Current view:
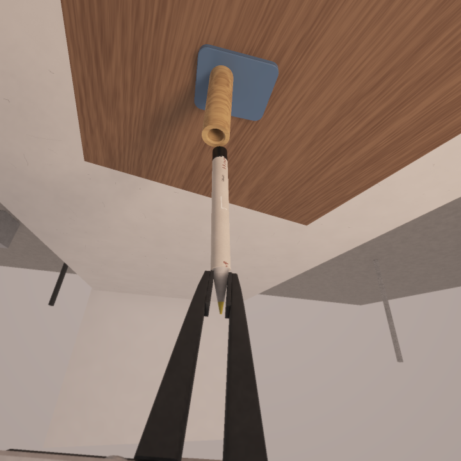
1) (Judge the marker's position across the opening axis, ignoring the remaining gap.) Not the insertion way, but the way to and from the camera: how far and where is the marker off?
12.1 mm too far from the camera
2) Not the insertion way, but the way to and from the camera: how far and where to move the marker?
12.1 mm closer to the camera
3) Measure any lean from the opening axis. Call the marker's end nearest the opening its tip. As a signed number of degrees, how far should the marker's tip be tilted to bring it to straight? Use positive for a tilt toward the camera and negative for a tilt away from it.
+3°
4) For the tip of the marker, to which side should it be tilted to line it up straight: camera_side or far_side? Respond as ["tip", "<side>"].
["tip", "camera_side"]
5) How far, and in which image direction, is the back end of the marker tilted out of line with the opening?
4° to the right
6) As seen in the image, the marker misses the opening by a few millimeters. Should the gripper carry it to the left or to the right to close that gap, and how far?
To the left, 4.0 mm
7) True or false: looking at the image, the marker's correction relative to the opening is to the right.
False
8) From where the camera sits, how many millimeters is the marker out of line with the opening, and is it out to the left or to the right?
4.0 mm, to the right
